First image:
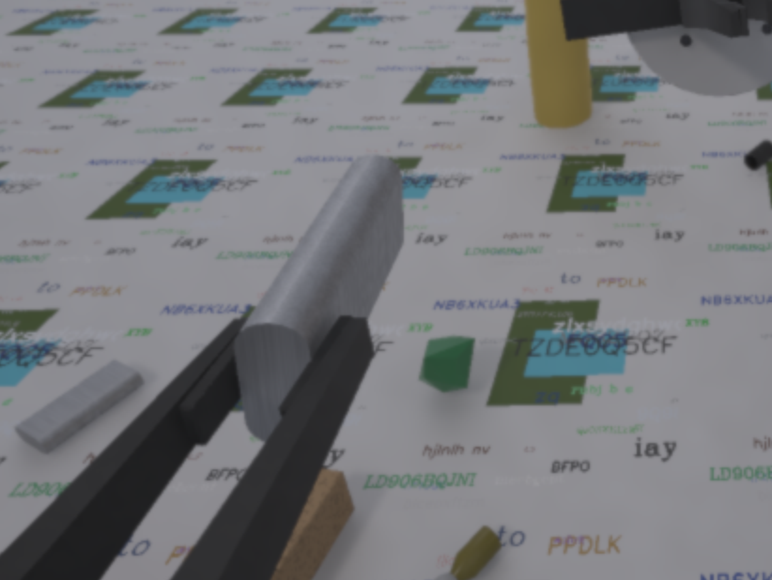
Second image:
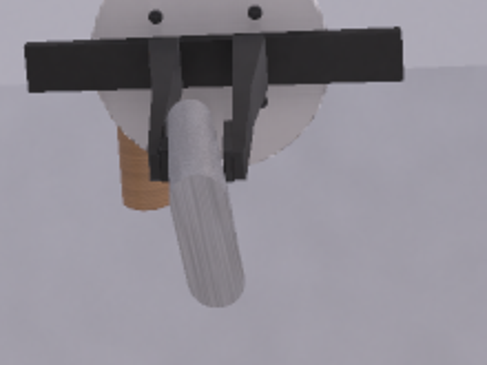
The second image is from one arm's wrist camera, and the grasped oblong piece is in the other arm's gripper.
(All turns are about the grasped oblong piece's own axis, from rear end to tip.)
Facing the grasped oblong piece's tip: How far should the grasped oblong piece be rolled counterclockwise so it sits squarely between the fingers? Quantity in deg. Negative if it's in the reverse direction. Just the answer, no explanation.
-8
